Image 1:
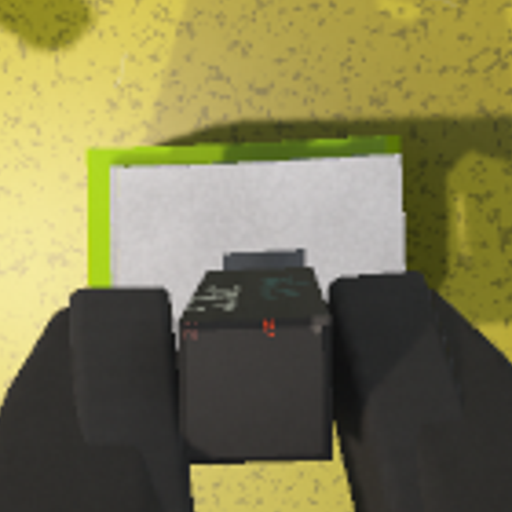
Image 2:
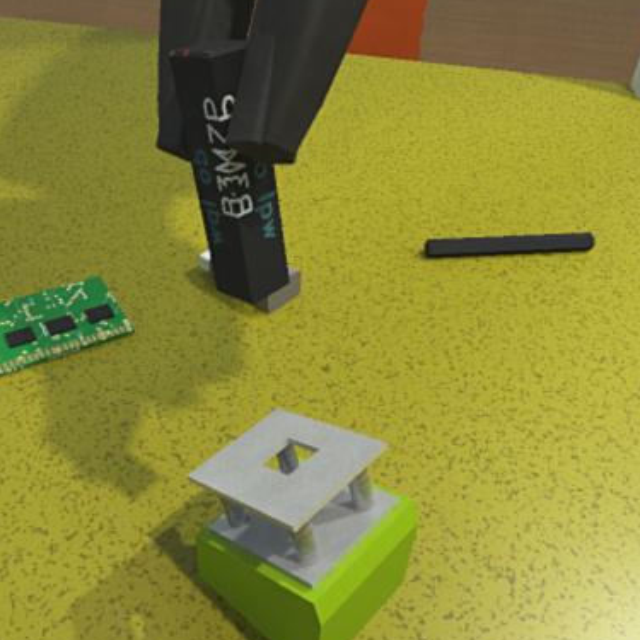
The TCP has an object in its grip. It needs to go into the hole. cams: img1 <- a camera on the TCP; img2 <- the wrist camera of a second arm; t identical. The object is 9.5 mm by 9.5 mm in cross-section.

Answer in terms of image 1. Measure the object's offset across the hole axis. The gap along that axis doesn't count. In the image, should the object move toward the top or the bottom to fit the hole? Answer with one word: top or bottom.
bottom

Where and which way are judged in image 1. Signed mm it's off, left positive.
8 mm

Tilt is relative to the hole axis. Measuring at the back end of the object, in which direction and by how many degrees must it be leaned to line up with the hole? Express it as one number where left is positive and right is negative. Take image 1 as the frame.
-10°

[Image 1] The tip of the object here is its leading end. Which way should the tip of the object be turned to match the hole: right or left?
Left
